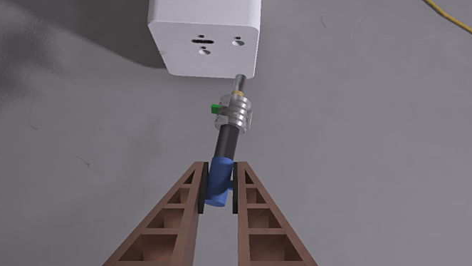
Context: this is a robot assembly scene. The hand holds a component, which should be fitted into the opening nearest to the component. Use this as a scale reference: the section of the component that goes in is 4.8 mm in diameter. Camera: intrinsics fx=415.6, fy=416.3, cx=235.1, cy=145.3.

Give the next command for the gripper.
Tilt the component's back end 8° to the right and 12° away from the viewer, pivoting on its leading end. Move the component 1.9 mm to the left and 4.4 mm away from the viewer. Then push it straight in.
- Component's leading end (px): x=241, y=77
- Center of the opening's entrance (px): x=238, y=43
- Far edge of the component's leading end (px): x=240, y=80
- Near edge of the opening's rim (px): x=238, y=40
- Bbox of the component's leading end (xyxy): [235, 73, 246, 80]
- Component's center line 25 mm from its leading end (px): x=229, y=132
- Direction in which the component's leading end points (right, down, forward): [0.19, -0.91, 0.38]
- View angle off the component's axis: 58°
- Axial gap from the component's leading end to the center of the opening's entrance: 16.5 mm
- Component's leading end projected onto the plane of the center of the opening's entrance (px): x=243, y=39
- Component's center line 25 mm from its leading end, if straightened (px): x=238, y=137
